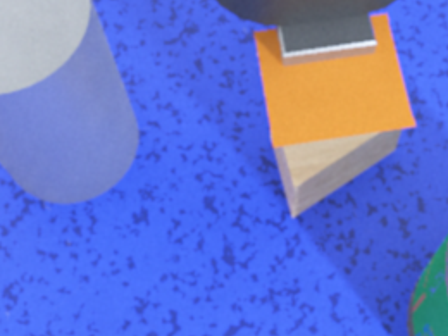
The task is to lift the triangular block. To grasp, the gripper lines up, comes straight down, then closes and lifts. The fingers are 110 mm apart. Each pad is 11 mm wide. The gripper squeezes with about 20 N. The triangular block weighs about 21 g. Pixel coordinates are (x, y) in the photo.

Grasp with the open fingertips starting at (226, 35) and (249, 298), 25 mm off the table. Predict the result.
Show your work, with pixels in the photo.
Way in: clear.
Between the pads: nothing. They close 9 mm to the side of it.
Answer: The fingers miss it, and close on air.
